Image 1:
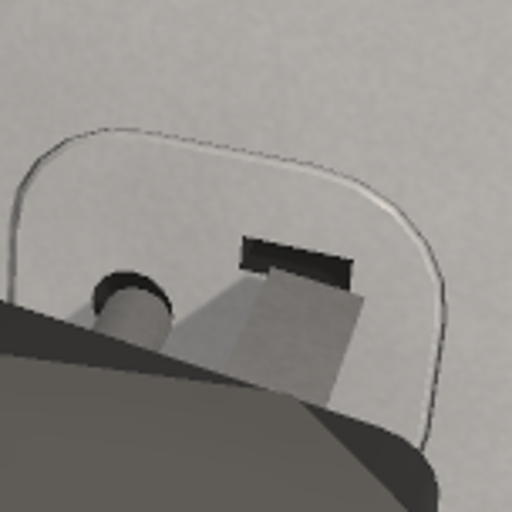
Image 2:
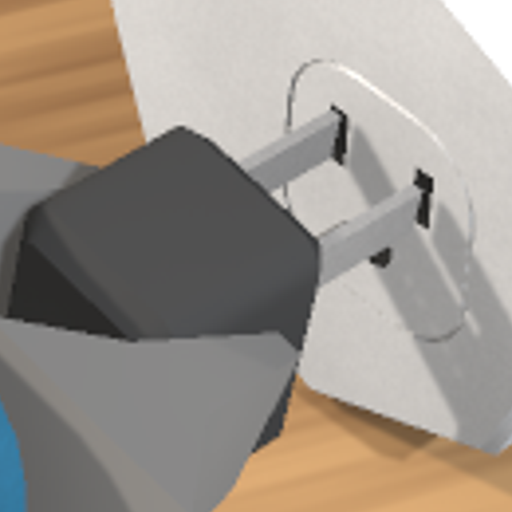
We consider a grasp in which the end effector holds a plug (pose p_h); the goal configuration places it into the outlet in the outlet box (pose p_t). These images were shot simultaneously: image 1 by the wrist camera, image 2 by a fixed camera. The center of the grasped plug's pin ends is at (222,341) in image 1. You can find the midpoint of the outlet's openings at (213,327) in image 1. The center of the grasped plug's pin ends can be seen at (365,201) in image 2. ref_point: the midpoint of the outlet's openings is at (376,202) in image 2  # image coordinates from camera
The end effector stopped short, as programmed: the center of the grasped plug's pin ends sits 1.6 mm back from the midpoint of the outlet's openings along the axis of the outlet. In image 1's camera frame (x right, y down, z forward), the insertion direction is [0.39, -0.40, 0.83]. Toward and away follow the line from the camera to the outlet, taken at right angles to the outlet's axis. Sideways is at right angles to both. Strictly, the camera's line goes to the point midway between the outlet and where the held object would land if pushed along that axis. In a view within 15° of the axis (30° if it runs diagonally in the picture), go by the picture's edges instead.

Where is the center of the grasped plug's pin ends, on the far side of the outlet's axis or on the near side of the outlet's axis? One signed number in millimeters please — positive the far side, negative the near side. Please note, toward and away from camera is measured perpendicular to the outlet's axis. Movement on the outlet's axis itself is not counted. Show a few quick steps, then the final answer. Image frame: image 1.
Image 1: leading end at (222,341), outlet at (213,327)
Image 2: leading end at (365,201), outlet at (376,202)
Let g be the gap along the axis, d the offset away from image 1's camera, and s the offset to the right in image 1
s ≈ 1.0 mm
In image 1 it looks 0.6 mm out along the axis: 0.58 g + 0.82 d = 0.6
In image 2 it looks 0.9 mm out along the axis: 0.84 g - 0.16 d - 0.52 s = 0.9
Solving: g = 1.6 mm, d = -0.4 mm
Final answer: -0.4

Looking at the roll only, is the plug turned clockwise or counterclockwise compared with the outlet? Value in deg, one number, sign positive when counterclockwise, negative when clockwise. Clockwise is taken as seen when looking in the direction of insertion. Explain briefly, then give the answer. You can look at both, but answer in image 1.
Across its leading end, its midline runs from (108,304) to (340,380)
Matched to the outlet, that would run from (106,316) to (342,368)
So it's rolled about 7° clockwise
Final answer: -7

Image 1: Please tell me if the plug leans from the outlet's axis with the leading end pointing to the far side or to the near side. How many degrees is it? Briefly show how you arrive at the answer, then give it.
If it were straight, the plug would be seen about 36° from end-on
It's seen about 35° from end-on
Its tail end leans 36 - 35 = 1° to the near side, so its leading end points to the far side
Final answer: far side, 1°

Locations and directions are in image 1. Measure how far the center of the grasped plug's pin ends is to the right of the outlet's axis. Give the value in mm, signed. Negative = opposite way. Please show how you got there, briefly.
Leading end at (222,341), outlet at (213,327)
Gap along the axis ≈ 1.6 mm
Pushed straight in, it lands at (228,329)
Its miss has a component of 14.3 px right
Scale that way ≈ 14.83 px/mm
Offset = 14.3 / 14.83 = 1.0 mm
Final answer: 1.0

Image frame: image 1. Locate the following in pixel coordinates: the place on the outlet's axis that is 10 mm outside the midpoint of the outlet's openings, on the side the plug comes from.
(171,406)

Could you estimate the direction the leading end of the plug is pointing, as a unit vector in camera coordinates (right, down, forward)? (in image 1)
[0.37, -0.39, 0.84]

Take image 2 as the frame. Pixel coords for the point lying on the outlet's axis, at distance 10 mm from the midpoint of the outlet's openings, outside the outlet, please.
(308,245)

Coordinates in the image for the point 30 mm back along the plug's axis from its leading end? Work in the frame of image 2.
(155,326)

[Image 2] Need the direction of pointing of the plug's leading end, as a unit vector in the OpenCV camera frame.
[0.71, -0.34, 0.62]

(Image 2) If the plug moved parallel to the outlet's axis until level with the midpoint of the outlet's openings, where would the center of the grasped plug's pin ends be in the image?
(376,194)

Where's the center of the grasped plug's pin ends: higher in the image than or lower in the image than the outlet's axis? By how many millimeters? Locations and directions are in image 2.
higher, 0.7 mm

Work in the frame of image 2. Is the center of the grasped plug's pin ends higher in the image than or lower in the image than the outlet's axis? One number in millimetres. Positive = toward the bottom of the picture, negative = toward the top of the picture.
-0.7
